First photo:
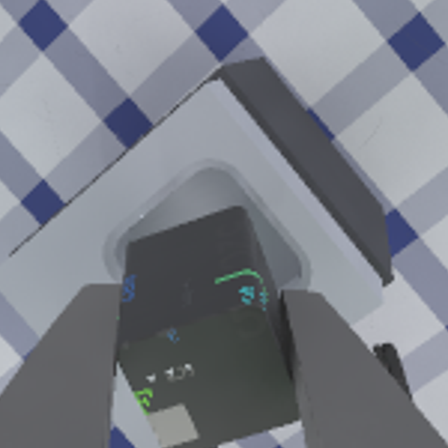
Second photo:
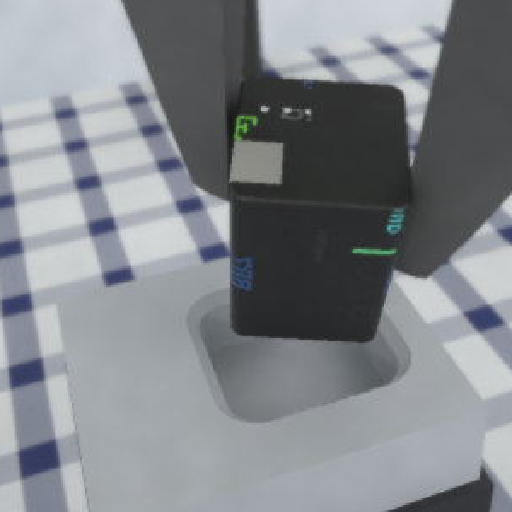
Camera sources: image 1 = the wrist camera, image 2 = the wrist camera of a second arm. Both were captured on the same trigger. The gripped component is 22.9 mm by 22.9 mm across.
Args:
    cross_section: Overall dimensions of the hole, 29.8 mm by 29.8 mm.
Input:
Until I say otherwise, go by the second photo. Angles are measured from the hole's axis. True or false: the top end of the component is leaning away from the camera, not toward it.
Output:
False
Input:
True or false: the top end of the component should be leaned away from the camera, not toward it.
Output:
True
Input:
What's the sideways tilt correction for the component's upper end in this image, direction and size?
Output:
Left, 5°
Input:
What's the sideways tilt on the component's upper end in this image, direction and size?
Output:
Right, 5°
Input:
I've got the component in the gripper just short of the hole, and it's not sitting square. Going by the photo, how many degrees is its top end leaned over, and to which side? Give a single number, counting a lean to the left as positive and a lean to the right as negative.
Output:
-5°
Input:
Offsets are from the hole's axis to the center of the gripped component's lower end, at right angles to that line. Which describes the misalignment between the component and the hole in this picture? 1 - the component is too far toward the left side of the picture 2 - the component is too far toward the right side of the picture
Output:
2
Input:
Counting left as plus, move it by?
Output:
2.3 mm
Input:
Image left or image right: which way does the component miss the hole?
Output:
Image right
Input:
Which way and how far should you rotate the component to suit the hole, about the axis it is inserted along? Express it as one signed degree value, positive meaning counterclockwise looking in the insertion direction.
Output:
+21°
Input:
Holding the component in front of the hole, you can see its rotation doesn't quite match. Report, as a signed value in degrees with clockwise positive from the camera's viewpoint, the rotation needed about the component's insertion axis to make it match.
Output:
-21 degrees
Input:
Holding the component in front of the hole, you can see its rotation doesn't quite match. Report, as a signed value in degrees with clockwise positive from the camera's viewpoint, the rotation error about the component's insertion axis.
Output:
+21 degrees
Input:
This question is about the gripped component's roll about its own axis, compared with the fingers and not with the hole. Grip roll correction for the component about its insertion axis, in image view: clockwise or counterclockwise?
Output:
clockwise
